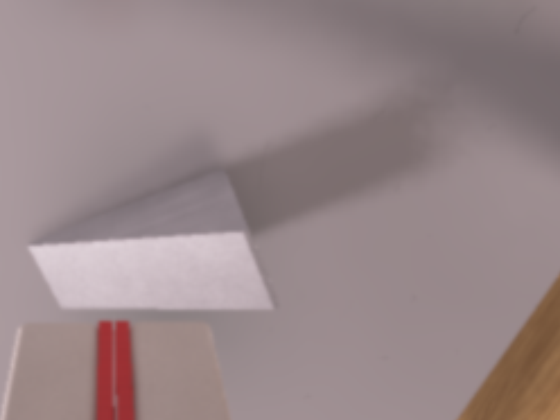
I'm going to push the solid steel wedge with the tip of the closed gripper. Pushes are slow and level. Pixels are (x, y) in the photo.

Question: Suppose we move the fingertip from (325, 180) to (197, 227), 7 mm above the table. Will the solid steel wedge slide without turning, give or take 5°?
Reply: Yes.
